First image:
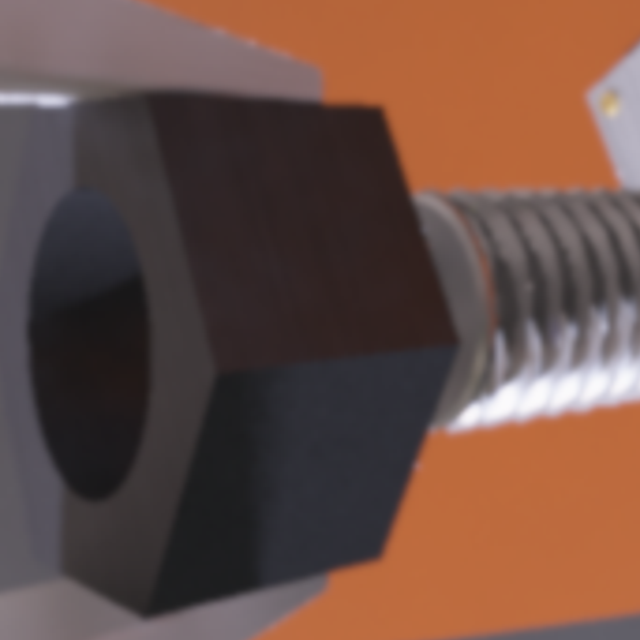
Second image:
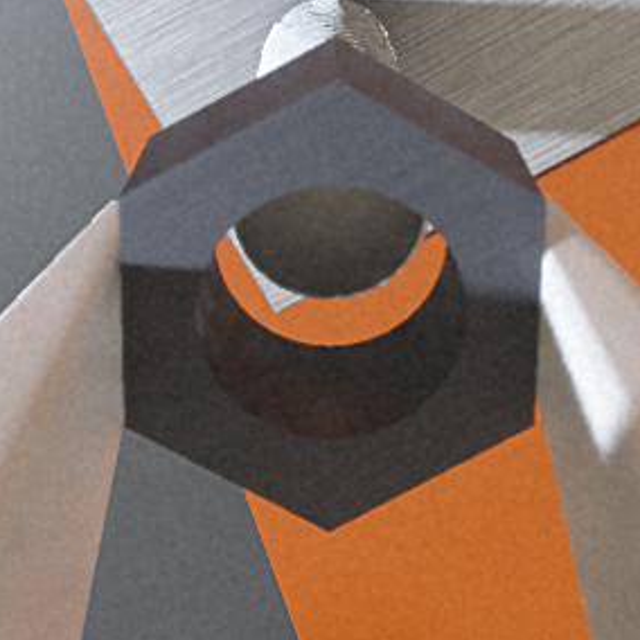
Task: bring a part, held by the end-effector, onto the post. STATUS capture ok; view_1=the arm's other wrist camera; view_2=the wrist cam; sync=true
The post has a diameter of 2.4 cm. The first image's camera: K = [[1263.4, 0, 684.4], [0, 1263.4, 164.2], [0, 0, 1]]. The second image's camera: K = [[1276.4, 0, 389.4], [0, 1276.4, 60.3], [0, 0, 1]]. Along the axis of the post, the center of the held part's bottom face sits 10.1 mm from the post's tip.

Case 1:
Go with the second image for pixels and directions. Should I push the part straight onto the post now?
Yes. It's lined up and straight, so slide it straight on.
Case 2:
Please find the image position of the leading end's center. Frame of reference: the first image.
(316, 321)
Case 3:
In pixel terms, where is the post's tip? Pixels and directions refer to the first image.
(411, 312)
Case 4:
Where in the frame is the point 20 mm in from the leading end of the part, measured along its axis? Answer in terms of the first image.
(89, 342)
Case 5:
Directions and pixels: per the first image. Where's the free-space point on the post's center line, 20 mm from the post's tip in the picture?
(211, 331)
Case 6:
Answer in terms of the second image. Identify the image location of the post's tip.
(331, 208)
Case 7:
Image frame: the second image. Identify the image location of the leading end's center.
(331, 237)
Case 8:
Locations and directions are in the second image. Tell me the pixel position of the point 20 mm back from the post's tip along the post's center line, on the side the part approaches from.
(331, 271)
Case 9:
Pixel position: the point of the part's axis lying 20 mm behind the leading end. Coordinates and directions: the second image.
(332, 313)
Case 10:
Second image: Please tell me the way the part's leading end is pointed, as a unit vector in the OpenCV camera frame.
[-0.05, -0.21, 0.98]
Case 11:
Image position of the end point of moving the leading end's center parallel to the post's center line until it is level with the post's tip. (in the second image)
(331, 208)
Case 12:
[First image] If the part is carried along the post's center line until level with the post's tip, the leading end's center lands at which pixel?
(411, 312)
